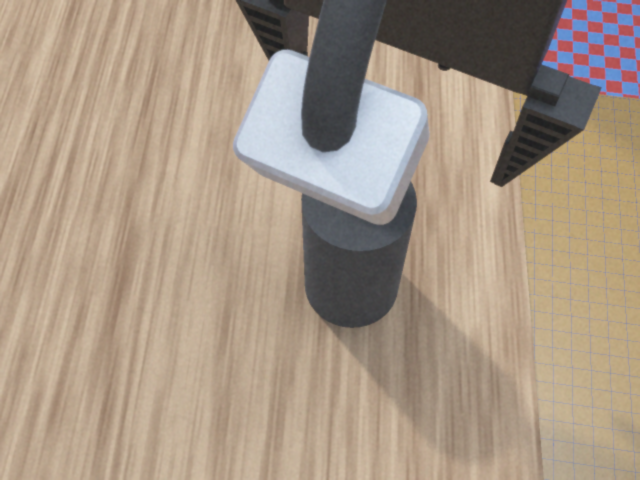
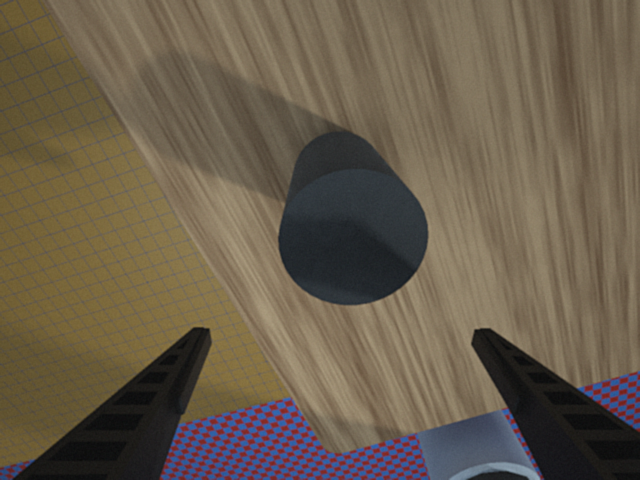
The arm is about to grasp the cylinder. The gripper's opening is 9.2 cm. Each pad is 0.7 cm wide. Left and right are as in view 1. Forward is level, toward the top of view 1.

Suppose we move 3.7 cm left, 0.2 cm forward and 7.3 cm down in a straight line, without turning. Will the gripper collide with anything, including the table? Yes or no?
Yes
